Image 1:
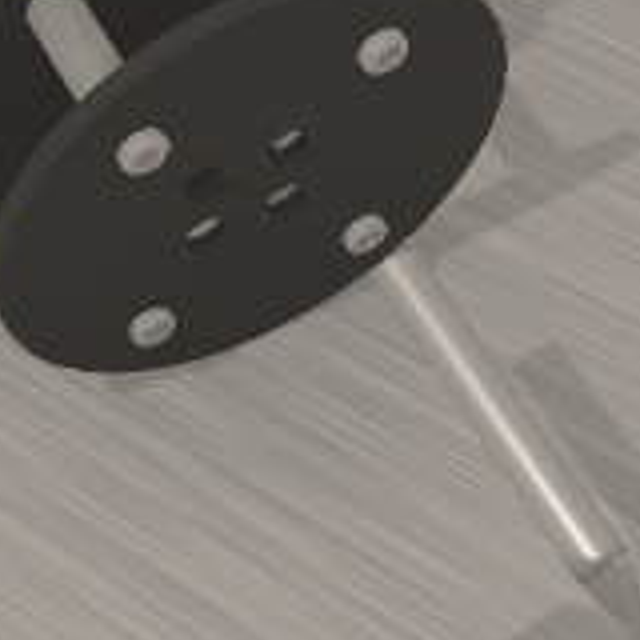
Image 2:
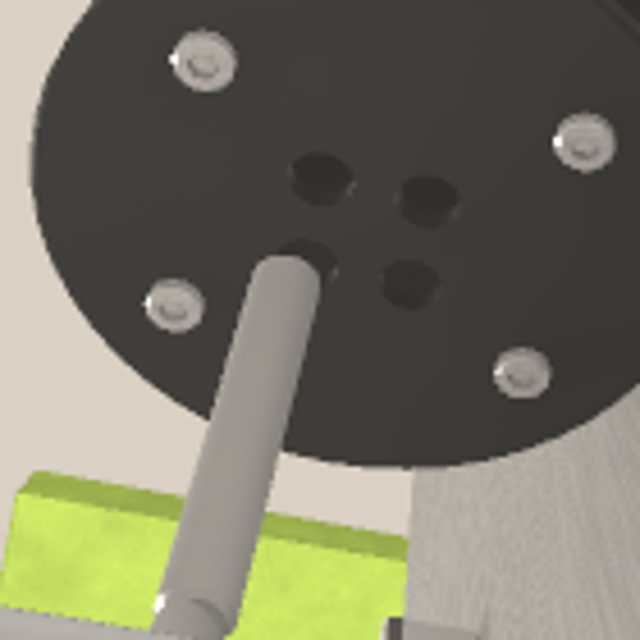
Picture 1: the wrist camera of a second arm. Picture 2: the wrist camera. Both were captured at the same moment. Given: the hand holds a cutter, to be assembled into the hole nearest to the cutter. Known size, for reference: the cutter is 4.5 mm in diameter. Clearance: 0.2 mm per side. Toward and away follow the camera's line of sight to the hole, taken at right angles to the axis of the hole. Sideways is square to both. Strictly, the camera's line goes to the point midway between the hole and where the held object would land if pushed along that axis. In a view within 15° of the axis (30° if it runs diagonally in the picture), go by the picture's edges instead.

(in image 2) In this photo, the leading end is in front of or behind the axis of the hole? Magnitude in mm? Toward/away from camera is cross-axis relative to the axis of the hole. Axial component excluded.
In front, 2 mm
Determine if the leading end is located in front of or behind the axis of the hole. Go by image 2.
In front
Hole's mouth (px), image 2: (321,179)
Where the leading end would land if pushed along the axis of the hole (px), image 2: (320,158)
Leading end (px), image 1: (394,264)
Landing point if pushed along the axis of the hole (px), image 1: (308,139)
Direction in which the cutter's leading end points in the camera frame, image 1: [-0.41, -0.72, 0.56]
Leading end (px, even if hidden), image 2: (287,278)
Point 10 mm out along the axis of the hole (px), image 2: (299,260)
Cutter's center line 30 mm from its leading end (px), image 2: (196,612)
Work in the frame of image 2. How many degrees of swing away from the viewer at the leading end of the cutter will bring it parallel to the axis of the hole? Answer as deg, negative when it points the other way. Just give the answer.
0
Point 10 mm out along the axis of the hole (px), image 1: (346,234)
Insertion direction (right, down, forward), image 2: [0.01, -0.60, 0.80]
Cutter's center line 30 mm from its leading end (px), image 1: (600,564)
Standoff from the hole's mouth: 15 mm
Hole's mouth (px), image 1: (289,149)
